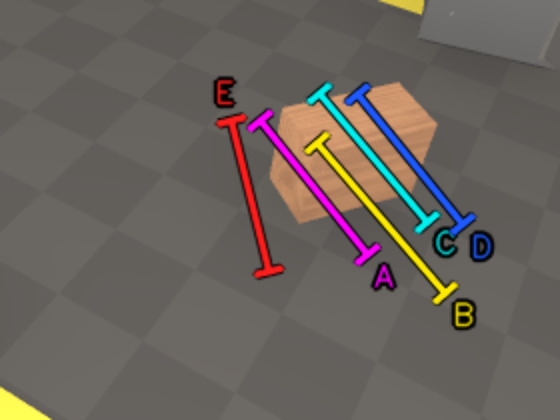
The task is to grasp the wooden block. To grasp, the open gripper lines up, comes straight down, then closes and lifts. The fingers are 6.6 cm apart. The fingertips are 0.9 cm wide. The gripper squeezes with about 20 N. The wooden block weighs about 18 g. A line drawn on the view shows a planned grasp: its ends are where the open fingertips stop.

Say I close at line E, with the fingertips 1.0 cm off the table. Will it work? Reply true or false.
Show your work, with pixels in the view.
Open fingertips: [231, 120] and [268, 271]
Way in: clear.
Between the pads: nothing. They close 0.7 cm to the side of it.
Answer: false
